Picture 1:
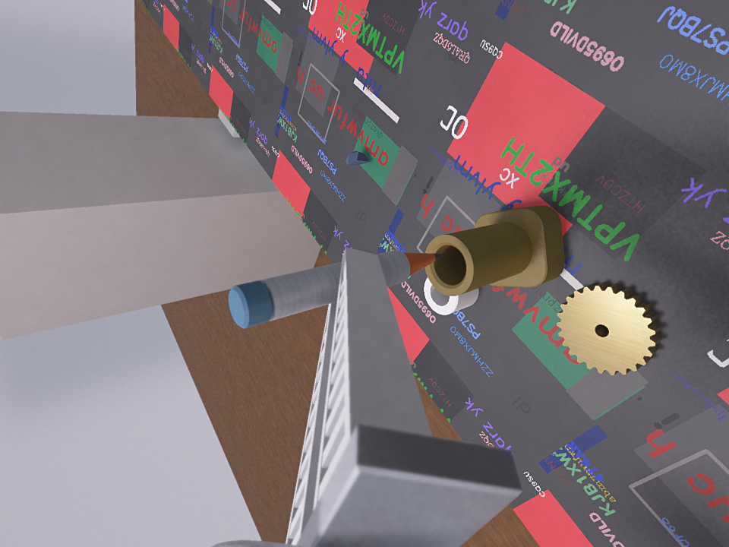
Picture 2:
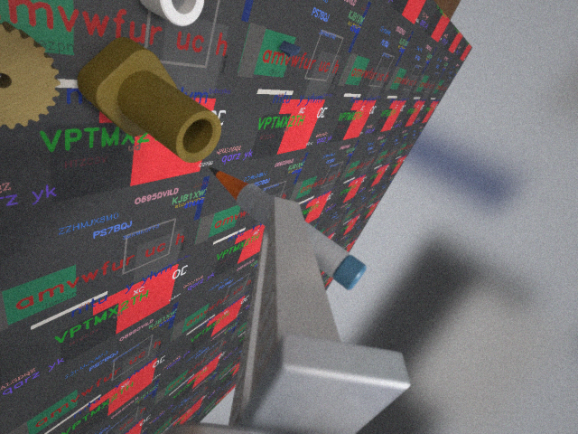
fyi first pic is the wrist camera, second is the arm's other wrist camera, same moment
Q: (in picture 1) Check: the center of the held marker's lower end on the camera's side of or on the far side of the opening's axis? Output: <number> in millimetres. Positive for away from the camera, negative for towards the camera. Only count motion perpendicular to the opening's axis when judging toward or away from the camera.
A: -9.4
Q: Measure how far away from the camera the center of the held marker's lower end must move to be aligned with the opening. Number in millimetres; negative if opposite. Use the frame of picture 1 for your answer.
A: 9.4
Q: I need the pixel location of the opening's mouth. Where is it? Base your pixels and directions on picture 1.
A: [447, 265]
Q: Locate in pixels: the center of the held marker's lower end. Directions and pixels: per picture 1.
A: [442, 255]
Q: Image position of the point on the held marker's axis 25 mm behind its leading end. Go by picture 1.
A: [400, 265]
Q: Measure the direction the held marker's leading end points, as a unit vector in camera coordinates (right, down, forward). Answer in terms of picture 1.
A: [0.77, -0.19, 0.61]
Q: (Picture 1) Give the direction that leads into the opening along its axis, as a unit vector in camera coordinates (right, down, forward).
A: [0.77, -0.19, 0.61]
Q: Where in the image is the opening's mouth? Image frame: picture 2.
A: [199, 137]
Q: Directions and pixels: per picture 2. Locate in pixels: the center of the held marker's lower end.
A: [210, 167]
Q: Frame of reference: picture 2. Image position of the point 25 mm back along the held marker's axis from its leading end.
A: [244, 193]
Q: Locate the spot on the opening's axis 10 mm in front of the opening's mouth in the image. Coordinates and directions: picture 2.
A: [212, 147]
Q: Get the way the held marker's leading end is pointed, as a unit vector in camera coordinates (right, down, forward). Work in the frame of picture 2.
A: [-0.76, -0.56, 0.34]
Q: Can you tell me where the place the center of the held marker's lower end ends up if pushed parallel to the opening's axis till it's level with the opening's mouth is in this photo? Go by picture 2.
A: [194, 156]
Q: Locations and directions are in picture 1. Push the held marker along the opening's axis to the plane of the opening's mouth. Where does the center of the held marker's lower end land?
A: [459, 250]
